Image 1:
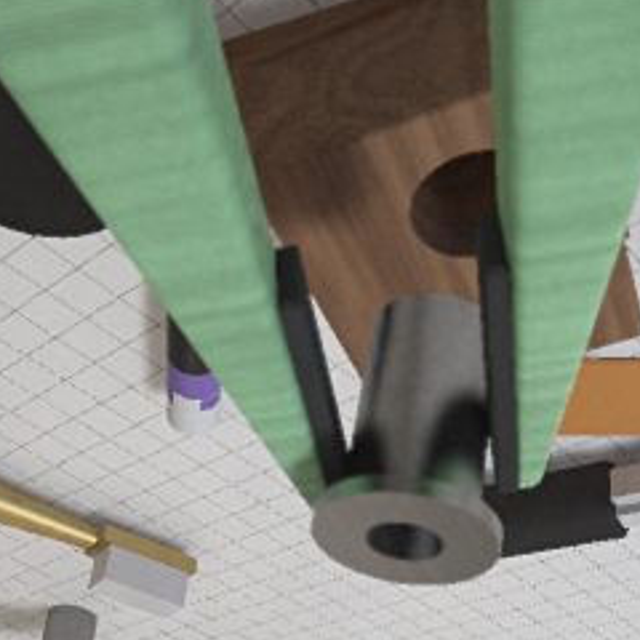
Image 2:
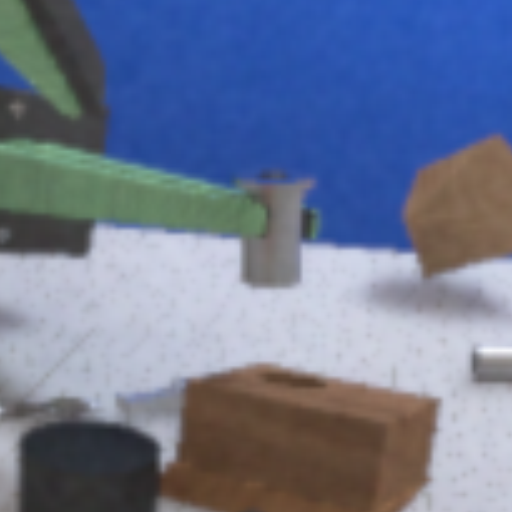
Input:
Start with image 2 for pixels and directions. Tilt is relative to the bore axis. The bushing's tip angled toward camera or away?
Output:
away

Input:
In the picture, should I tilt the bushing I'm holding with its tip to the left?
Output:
Yes

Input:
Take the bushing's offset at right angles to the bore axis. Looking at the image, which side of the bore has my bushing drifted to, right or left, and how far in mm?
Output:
Left, 8.5 mm

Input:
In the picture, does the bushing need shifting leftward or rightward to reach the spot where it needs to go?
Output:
It needs shifting rightward.

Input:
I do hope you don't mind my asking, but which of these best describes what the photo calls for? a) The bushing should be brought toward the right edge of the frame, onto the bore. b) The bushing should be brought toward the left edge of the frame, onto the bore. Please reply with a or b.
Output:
a

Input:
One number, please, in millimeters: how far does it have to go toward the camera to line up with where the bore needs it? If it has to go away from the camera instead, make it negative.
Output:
-3.3 mm

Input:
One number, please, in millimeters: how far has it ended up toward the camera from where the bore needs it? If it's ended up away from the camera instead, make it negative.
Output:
+3.3 mm
